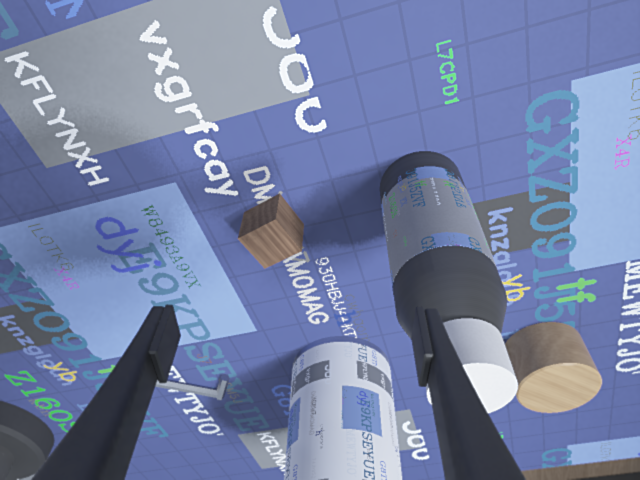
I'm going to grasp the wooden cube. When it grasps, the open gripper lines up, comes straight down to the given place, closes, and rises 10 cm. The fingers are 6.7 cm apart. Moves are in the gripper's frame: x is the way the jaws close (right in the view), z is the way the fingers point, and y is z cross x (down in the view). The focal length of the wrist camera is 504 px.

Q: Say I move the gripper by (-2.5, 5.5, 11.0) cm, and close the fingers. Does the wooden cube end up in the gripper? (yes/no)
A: yes

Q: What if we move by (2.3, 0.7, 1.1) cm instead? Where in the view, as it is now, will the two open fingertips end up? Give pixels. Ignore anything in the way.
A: (264, 307) and (481, 309)

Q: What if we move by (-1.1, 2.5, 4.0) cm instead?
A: (185, 286) and (363, 288)

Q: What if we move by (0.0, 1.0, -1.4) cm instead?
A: (171, 383) and (415, 386)

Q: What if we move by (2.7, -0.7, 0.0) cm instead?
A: (269, 303) and (513, 306)

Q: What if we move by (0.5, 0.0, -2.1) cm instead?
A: (176, 382) and (444, 386)

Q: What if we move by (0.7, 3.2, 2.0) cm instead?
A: (227, 340) and (416, 342)

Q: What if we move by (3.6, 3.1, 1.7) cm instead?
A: (308, 346) and (502, 348)

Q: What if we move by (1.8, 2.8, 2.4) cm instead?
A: (257, 325) and (446, 327)
